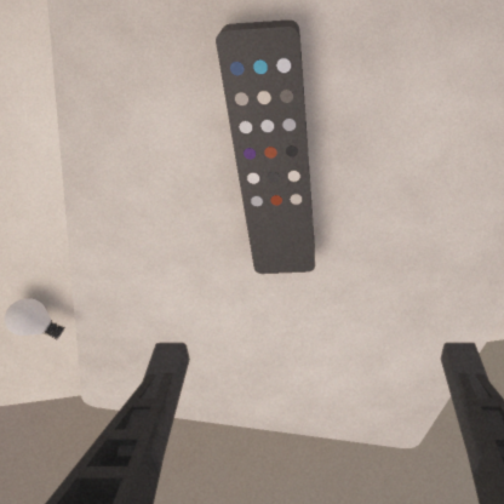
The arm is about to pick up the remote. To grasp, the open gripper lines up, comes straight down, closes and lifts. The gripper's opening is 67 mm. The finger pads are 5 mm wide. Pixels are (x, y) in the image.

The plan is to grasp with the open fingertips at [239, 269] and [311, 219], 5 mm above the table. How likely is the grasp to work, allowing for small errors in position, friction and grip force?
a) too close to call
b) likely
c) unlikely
c
